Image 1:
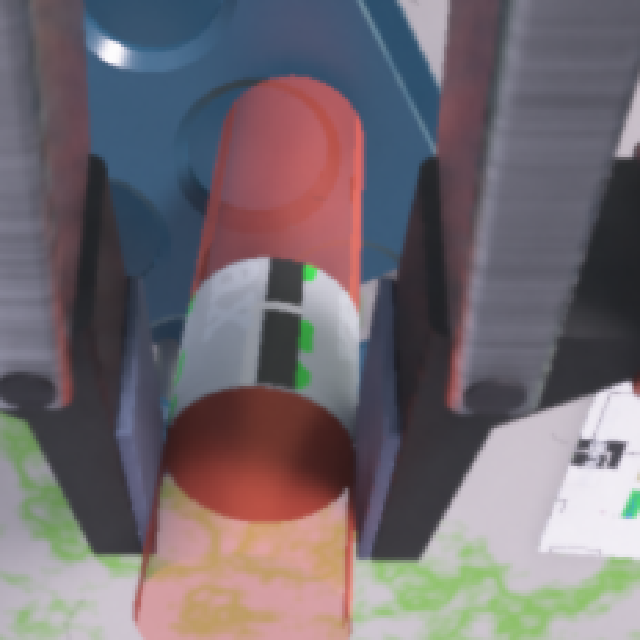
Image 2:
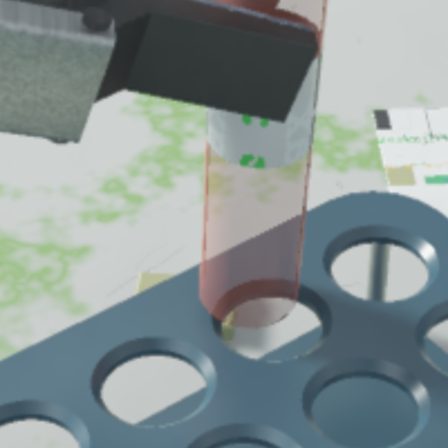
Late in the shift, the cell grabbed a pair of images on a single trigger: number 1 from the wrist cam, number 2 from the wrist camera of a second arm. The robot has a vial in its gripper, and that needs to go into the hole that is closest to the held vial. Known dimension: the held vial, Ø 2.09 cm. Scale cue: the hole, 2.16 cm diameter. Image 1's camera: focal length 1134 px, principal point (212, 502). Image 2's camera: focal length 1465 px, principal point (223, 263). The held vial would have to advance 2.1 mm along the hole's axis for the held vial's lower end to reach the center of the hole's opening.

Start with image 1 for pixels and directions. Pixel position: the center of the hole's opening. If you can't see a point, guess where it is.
(256, 160)
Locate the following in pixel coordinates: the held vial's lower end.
(292, 140)
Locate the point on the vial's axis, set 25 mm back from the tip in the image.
(281, 238)
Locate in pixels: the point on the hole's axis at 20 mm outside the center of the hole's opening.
(251, 231)
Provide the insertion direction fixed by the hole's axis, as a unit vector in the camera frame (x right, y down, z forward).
[0.06, -0.71, 0.70]
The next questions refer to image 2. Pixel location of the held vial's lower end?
(248, 296)
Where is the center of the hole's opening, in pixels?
(272, 318)
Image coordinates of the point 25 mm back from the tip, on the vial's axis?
(254, 208)
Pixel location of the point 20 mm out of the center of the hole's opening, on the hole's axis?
(273, 247)
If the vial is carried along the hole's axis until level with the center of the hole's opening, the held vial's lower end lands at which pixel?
(248, 303)
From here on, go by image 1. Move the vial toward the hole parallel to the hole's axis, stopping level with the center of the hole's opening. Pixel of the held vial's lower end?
(292, 133)
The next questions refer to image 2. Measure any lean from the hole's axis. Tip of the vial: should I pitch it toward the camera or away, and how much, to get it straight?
Toward, 2°
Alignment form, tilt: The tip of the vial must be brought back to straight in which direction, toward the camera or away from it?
The tip must be brought back 2° toward the camera.
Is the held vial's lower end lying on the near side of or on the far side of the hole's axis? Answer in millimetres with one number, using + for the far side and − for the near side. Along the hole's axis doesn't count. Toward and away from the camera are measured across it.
5
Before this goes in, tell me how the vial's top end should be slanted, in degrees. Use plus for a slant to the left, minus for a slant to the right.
+3°
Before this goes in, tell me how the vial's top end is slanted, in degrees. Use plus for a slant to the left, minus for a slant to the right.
-3°
